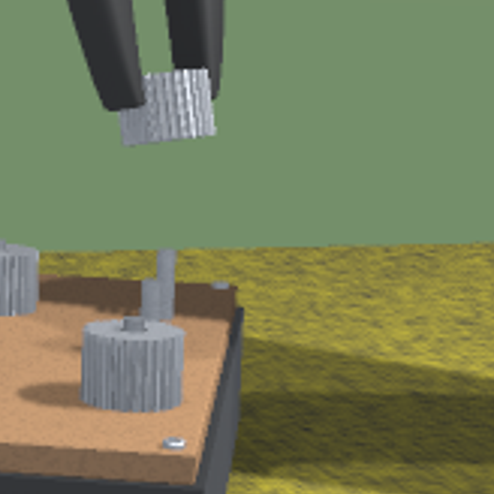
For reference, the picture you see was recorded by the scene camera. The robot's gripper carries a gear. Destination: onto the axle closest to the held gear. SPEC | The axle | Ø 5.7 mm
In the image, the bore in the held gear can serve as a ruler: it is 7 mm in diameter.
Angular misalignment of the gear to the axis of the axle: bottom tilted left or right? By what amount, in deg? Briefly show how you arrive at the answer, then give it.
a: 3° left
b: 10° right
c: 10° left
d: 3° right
Bottom at (169, 140)
10 mm back along its center line: (164, 105)
If it were straight, that would be at (170, 105)
The difference has a component of 6.1 px left
At about 3.55 px/mm, that's 6.1 / 3.55 = 1.7 mm
Its tail end leans asin(1.7 / 10) = 10° that way, so its bottom points right
Answer: b
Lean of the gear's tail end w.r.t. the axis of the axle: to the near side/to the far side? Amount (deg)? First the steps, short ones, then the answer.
If it were straight, the gear would be seen about 83° from end-on
It's seen about 91° from end-on
Its tail end leans 91 - 83 = 8° to the far side, so its bottom points to the near side
Answer: Far side, 8°
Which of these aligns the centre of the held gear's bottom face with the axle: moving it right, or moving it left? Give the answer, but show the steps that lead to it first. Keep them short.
Bottom at (169, 140), axle at (151, 280)
Gap along the axis ≈ 40.9 mm
Pushed straight on, it lands at (163, 283)
Its miss has a component of 11.2 px right
Scale that way ≈ 3.52 px/mm
Offset = 11.2 / 3.52 = 3.2 mm
Answer: Left
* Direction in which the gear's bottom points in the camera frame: [0.13, 0.99, -0.05]
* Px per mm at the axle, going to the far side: 0.6
